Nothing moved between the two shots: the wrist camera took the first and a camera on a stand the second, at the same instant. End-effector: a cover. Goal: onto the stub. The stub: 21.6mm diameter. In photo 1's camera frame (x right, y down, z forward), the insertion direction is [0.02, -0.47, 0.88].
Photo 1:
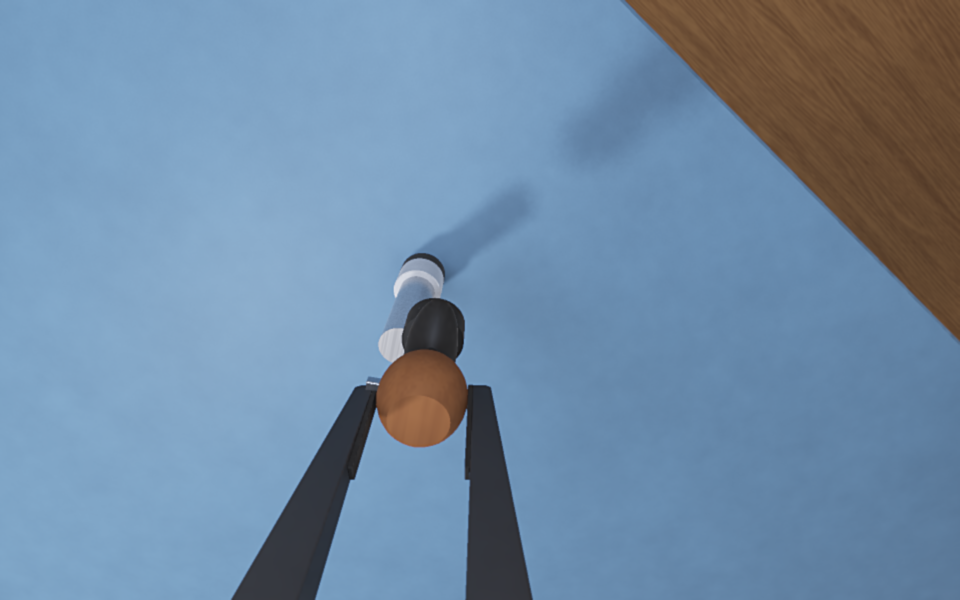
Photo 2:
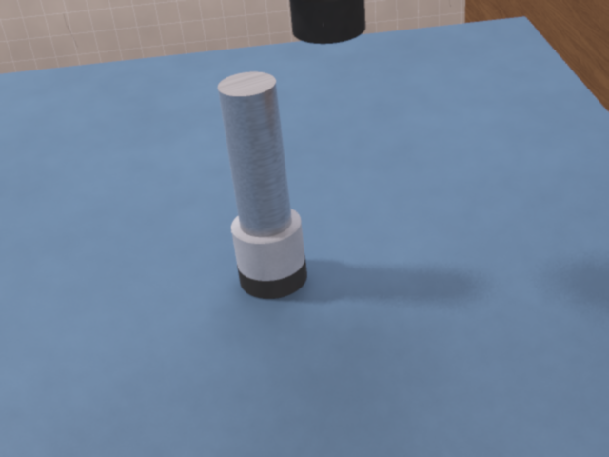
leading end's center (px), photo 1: x=435, y=323
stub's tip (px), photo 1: x=400, y=346
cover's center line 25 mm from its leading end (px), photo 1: x=430, y=355
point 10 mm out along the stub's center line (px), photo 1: x=396, y=358
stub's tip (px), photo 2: x=246, y=83
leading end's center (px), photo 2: x=329, y=30
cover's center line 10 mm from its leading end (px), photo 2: x=327, y=2
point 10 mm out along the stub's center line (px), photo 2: x=243, y=58
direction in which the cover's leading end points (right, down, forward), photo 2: [0.07, 0.82, 0.56]
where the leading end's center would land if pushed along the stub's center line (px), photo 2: x=332, y=76
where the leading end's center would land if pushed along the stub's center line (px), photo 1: x=439, y=305
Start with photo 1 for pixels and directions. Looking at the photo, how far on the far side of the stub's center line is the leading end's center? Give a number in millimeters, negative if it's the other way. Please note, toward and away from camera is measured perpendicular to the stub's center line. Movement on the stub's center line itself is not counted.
-28.7
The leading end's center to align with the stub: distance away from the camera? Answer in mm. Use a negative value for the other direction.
28.7
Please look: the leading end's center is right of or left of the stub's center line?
right
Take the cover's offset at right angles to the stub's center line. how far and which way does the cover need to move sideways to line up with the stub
13.3 mm left
